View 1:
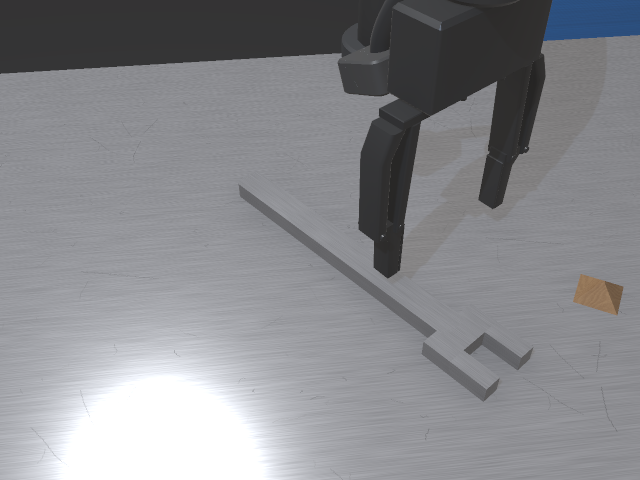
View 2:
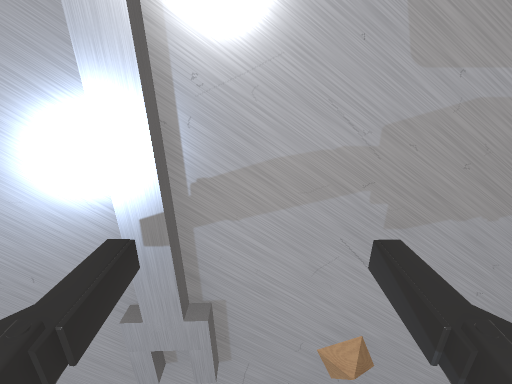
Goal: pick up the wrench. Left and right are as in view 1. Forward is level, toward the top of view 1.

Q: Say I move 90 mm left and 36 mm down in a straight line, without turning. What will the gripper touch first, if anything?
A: The table
